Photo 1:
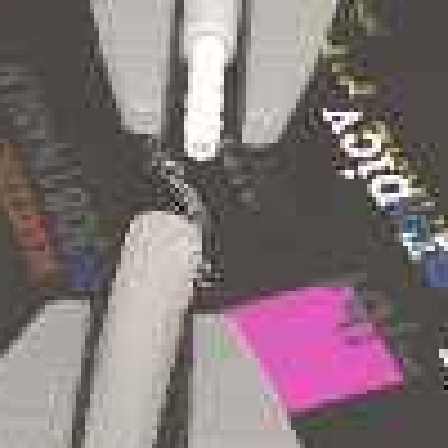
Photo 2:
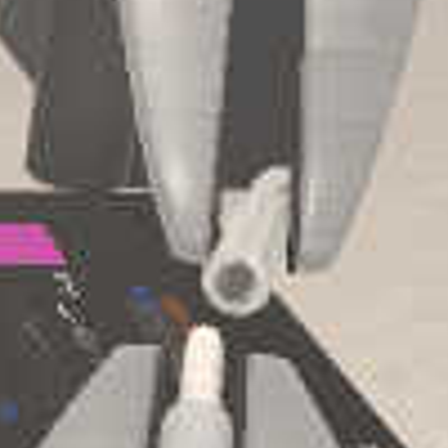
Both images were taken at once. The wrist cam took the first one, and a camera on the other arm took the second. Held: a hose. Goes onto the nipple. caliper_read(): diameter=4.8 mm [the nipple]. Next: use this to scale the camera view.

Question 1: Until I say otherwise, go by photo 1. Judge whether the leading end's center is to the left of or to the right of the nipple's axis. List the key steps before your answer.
Leading end at [167, 233], nipple at [201, 147]
Gap along the axis ≈ 15.8 mm
Pushed straight on, it lands at [174, 145]
Its miss has a component of 26.3 px to the left
Scale that way ≈ 8.04 px/mm
Offset = 26.3 / 8.04 = 3.3 mm
So: Left
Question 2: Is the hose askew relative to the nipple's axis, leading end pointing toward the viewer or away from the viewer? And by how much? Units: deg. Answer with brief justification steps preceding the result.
Leading end at [167, 233]
20 mm back along its center line: [130, 372]
If it were straight, that would be at [155, 358]
The difference has a component of 18.8 px away from the viewer
At about 5.97 px/mm, that's 18.8 / 5.97 = 3.1 mm
Its tail end leans asin(3.1 / 20) = 9° that way, so its leading end points toward the viewer
So: Toward, 9°
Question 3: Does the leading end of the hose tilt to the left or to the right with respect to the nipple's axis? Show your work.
Leading end at [167, 233]
20 mm back along its center line: [130, 372]
If it were straight, that would be at [155, 358]
The difference has a component of 24.3 px to the left
At about 9.0 px/mm, that's 24.3 / 9.0 = 2.7 mm
Its tail end leans asin(2.7 / 20) = 8° that way, so its leading end points to the right
So: Right
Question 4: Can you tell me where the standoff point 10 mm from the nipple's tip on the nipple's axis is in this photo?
[197, 202]
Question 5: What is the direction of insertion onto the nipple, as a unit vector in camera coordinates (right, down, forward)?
[0.11, -0.74, 0.67]
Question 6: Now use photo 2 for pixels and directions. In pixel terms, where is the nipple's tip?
[204, 339]
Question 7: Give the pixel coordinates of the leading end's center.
[236, 282]
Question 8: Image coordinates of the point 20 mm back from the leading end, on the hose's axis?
[256, 241]
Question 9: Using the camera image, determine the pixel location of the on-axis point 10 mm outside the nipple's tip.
[208, 300]
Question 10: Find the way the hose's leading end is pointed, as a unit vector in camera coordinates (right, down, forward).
[-0.22, 0.32, -0.92]
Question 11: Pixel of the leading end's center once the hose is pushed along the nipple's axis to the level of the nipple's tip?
[232, 343]
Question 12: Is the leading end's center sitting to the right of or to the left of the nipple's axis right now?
Right
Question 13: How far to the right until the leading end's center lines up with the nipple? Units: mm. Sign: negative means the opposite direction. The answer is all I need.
-3.3
